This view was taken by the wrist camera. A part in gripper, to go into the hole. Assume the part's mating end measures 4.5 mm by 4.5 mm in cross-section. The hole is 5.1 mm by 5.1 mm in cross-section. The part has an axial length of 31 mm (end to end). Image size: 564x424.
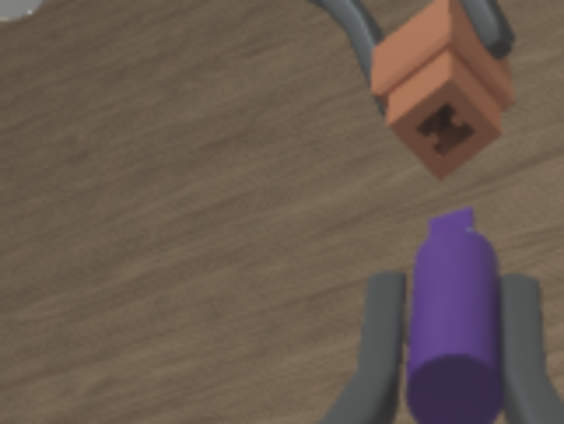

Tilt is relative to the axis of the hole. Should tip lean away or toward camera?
toward
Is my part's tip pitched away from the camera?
Yes.
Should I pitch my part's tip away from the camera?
No.
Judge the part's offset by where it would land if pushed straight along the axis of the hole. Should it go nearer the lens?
No
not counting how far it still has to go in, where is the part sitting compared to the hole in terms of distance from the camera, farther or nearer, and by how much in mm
nearer, 2.0 mm
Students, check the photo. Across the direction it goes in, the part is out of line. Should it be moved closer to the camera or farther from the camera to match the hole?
Farther
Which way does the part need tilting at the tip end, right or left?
Left
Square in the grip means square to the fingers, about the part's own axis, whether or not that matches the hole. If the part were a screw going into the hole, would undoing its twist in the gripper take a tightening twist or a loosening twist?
It would take a tightening twist of 21 degrees.
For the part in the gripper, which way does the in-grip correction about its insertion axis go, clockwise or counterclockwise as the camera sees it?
clockwise
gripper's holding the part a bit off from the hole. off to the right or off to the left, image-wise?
to the right
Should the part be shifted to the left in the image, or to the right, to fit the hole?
It should be shifted to the left.
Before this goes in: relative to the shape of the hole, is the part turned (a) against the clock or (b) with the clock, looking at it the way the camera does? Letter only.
b
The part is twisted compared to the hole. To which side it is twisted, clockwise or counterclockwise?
Clockwise
